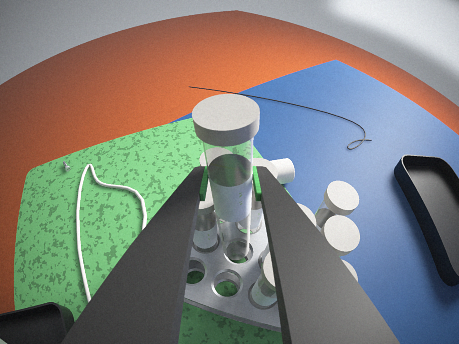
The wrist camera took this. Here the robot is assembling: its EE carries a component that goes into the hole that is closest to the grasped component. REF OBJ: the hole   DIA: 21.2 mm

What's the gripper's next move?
Tilt the component's top 5° right, pivoting on its bottom. Shift the component 2.5 mm right and 2.7 mm farther from the camera. Then guide it straight in.

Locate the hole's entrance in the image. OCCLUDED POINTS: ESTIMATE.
(238,251)

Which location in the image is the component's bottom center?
(236,248)

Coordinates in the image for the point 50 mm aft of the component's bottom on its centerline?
(233,216)

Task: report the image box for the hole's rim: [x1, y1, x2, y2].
[226, 240, 251, 263]

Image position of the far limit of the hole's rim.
(240,240)

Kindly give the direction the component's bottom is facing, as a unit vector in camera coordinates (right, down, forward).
[0.05, 0.64, 0.76]

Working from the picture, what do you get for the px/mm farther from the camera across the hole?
1.1

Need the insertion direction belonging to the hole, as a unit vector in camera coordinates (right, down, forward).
[-0.05, 0.65, 0.76]

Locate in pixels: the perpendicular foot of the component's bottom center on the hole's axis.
(239,246)

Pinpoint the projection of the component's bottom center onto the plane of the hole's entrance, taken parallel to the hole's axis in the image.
(235,253)

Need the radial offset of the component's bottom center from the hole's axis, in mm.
3.7 mm
